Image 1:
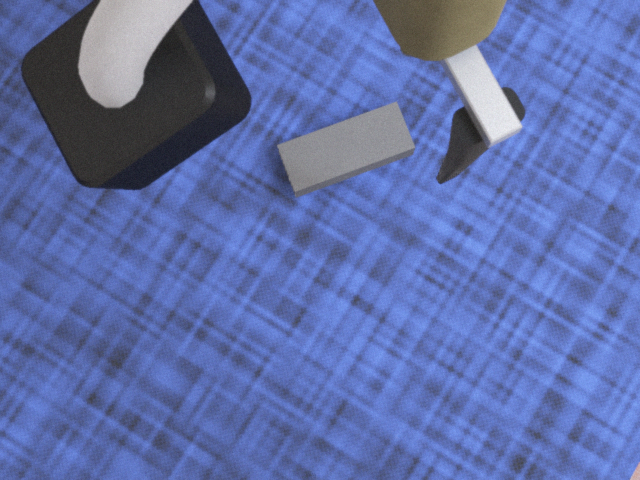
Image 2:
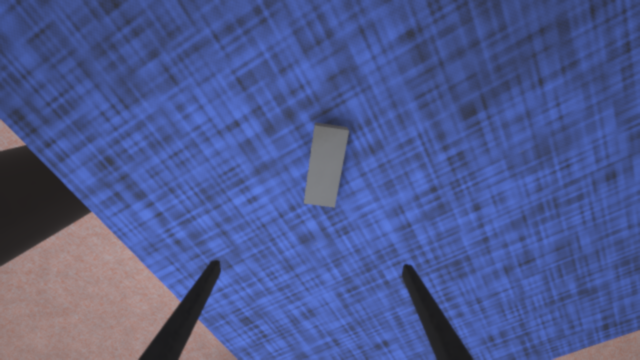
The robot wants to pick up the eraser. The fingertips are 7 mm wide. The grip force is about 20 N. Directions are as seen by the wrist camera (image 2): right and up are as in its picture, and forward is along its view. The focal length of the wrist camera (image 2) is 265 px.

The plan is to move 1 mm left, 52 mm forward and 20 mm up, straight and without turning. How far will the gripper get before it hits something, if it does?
All the way

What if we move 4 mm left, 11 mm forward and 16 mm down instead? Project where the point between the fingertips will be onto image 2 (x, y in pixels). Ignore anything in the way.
[304, 296]

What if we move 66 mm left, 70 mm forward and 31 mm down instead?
[214, 280]

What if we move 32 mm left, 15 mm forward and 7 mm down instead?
[242, 272]

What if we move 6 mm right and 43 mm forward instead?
[325, 242]

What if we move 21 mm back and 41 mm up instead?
[310, 160]
